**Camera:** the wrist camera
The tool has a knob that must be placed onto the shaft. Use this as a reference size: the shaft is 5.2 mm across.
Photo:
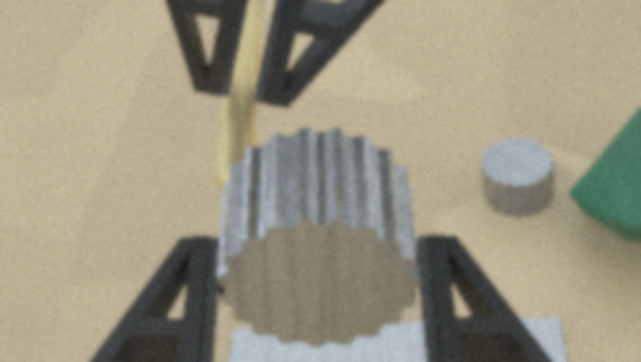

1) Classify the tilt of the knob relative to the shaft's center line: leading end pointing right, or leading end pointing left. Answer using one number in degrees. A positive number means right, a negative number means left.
0

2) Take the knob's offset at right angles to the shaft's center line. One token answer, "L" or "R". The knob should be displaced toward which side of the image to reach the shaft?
L

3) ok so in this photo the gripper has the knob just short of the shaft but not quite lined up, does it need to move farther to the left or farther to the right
farther to the left
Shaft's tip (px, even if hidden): [234, 188]
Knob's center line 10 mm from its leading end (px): [318, 254]

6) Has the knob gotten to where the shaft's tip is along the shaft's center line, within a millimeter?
Yes
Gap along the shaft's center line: 0.7 mm
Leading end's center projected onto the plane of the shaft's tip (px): [317, 189]
